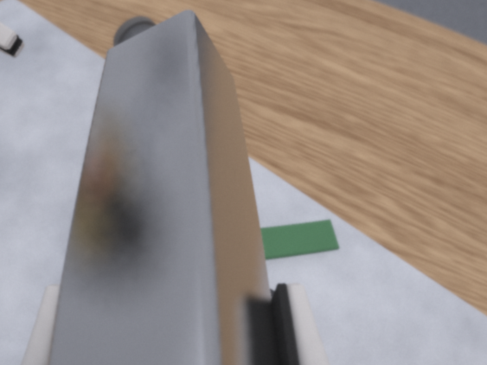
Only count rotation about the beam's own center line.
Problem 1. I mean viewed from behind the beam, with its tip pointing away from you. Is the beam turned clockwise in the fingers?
no

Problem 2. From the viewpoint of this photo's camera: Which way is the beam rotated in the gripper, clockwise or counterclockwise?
counterclockwise

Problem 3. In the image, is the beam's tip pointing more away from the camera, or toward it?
away

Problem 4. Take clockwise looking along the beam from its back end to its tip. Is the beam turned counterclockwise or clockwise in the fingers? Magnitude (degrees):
counterclockwise, 29 deg
